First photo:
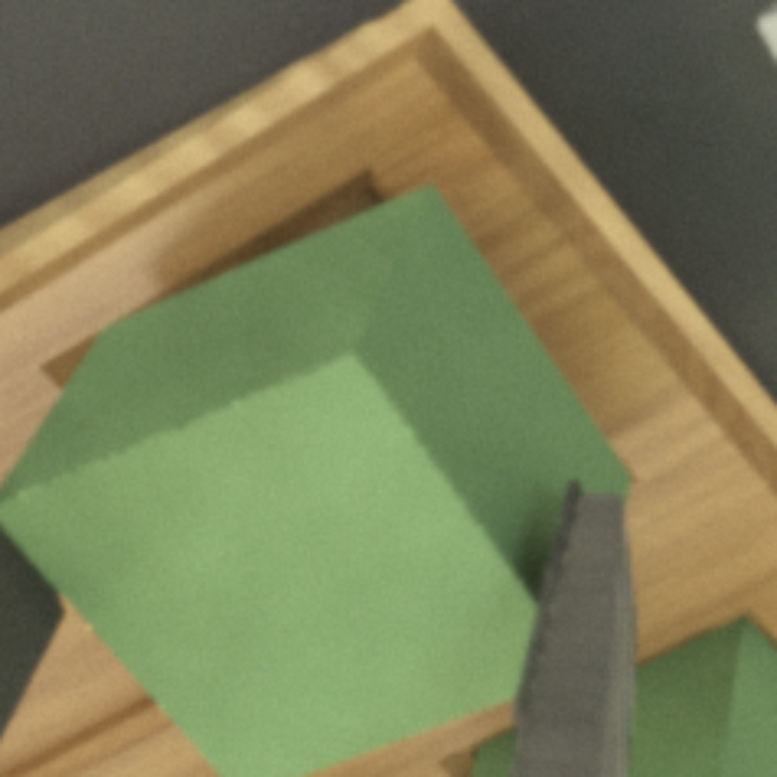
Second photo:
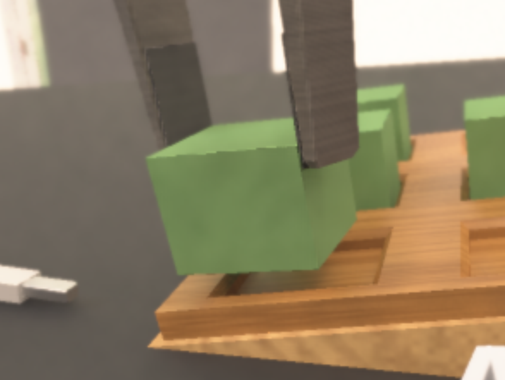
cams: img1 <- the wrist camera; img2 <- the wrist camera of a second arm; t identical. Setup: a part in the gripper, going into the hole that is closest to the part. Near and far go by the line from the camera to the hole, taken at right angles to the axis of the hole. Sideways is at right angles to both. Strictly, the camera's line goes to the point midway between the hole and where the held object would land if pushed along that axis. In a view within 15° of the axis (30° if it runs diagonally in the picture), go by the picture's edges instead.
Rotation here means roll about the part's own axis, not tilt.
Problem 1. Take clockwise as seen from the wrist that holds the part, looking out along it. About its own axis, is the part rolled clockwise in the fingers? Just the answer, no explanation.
no
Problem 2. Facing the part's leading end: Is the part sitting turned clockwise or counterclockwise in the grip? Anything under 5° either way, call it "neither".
clockwise
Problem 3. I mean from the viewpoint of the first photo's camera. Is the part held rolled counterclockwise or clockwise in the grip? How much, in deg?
counterclockwise, 25°
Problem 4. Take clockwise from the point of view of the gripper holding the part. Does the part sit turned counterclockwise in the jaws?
yes
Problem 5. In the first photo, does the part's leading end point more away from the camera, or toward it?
away
